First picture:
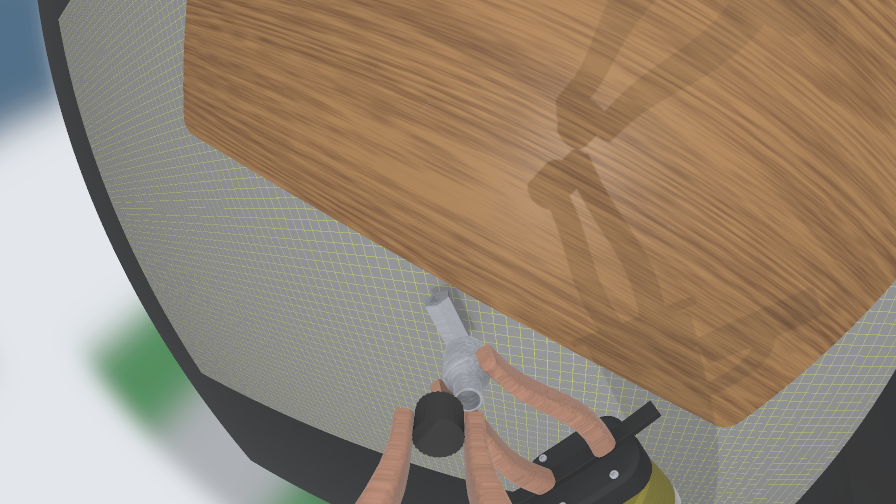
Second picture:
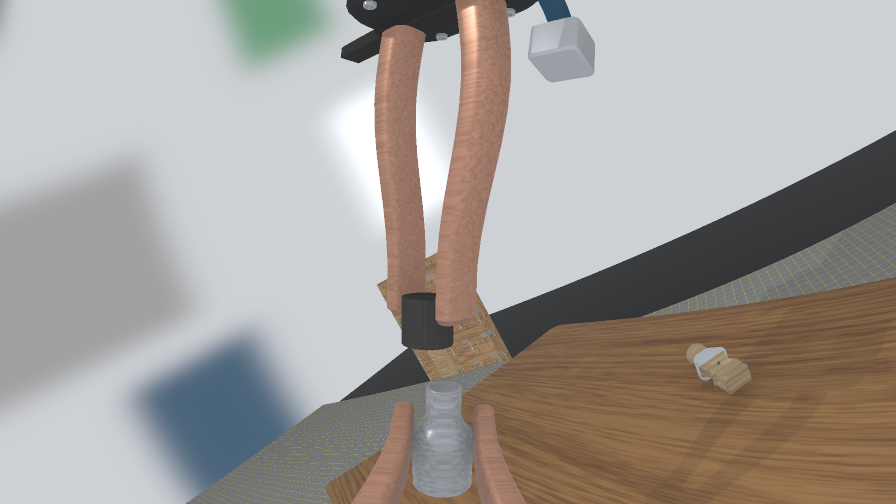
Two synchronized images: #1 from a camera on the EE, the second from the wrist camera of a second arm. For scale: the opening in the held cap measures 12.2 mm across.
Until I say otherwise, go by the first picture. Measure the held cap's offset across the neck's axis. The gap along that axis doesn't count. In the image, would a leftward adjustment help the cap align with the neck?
No
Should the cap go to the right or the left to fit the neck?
It should go to the right.
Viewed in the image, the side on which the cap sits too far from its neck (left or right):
Left
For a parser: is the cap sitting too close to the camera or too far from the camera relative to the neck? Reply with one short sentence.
It is too close to the camera.
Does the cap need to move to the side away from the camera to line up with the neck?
Yes
